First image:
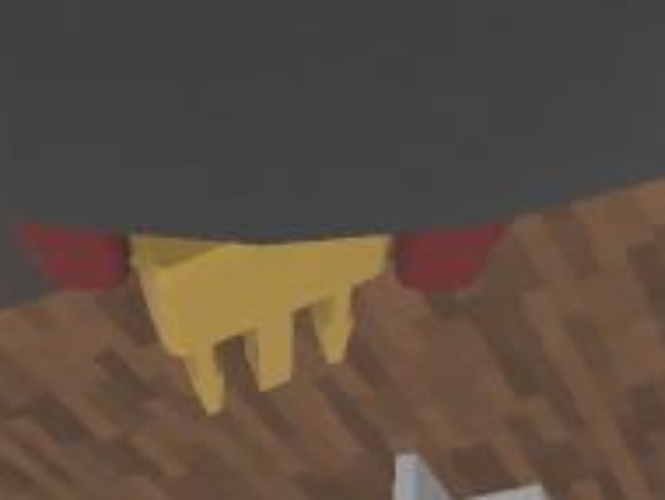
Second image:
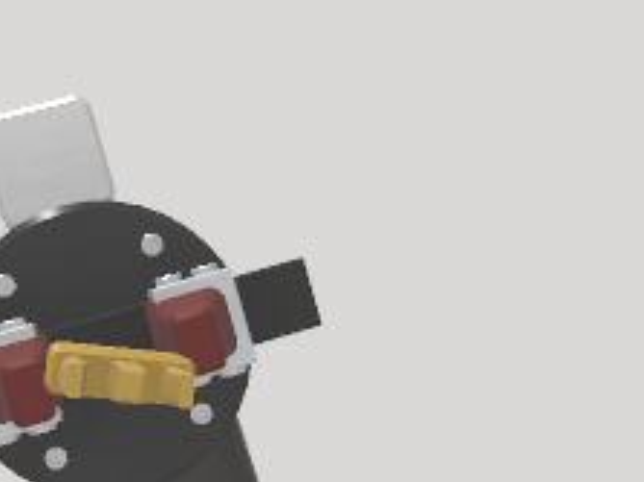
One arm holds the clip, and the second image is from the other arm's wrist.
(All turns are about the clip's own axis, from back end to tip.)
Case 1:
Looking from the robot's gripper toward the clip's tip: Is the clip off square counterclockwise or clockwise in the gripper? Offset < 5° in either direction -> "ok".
counterclockwise
